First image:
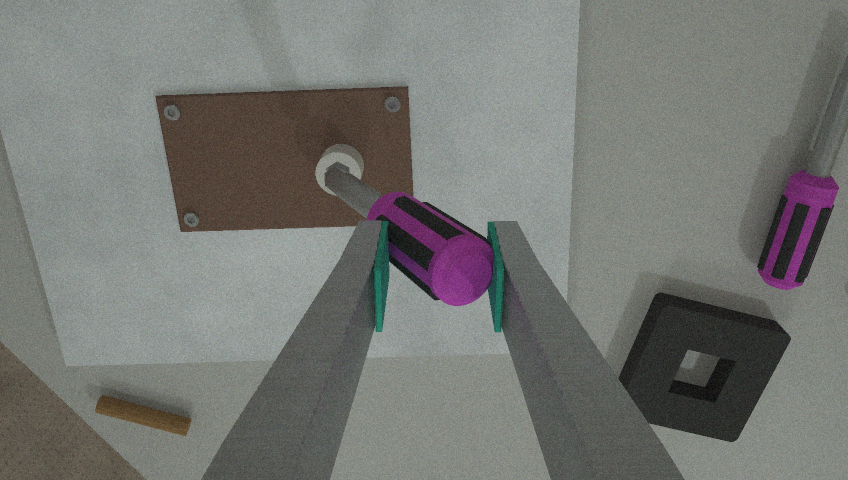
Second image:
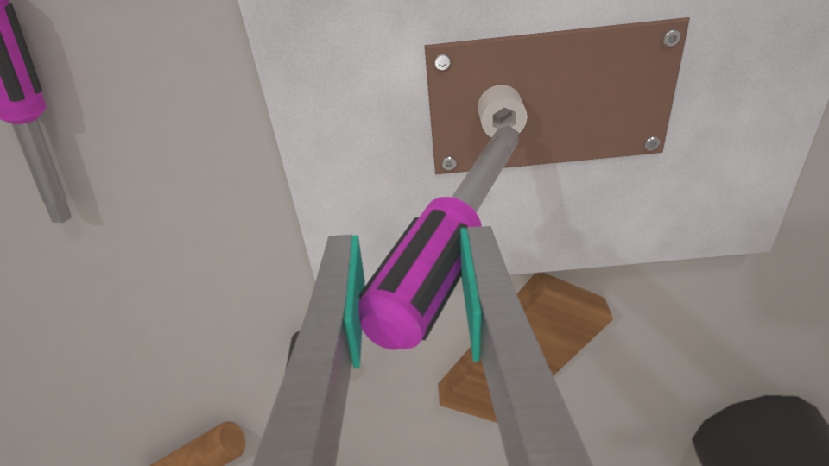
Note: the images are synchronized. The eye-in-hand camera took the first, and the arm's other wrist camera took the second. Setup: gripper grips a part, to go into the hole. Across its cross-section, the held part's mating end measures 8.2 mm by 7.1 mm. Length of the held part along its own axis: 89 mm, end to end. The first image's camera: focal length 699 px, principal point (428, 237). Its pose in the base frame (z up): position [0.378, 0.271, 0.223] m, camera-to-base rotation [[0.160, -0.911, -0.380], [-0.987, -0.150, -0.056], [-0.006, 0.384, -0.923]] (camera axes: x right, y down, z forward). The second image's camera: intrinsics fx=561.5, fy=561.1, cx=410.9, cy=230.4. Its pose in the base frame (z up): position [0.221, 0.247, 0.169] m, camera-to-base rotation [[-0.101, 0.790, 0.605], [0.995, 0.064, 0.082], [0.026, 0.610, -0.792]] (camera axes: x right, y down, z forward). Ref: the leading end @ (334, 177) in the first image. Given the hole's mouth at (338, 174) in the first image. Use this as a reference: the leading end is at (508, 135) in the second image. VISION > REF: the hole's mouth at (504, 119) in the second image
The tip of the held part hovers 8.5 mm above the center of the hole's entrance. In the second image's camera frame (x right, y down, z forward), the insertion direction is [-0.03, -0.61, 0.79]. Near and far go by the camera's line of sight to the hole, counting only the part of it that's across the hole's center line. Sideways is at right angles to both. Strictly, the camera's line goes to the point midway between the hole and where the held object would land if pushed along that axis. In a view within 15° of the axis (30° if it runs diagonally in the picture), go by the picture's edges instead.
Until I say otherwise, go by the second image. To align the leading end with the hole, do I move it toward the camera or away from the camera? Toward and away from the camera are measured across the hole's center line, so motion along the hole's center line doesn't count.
toward
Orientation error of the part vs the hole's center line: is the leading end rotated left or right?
right
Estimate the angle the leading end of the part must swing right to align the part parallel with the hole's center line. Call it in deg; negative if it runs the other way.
-26
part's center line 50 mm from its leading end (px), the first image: (397, 223)
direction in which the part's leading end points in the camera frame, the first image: [-0.45, -0.31, 0.84]
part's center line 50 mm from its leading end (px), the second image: (450, 226)
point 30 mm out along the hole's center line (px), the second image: (520, 165)
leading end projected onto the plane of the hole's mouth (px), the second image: (504, 123)
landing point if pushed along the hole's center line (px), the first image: (337, 170)
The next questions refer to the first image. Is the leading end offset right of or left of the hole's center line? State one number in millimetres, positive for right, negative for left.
-1
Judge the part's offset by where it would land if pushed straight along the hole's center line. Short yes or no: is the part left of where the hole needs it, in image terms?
Yes
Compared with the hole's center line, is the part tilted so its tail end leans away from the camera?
no
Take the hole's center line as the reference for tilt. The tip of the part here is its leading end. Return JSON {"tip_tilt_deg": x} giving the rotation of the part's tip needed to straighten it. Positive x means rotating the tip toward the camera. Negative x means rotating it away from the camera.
{"tip_tilt_deg": 14}
